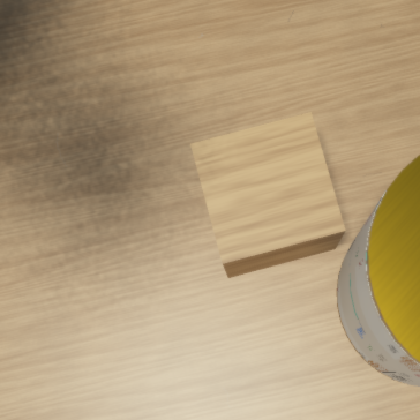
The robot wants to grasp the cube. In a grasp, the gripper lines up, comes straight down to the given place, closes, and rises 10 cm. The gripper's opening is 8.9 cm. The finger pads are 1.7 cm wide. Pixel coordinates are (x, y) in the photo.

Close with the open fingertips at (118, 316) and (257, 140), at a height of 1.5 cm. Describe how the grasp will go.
A finger hits the cube on the way in.
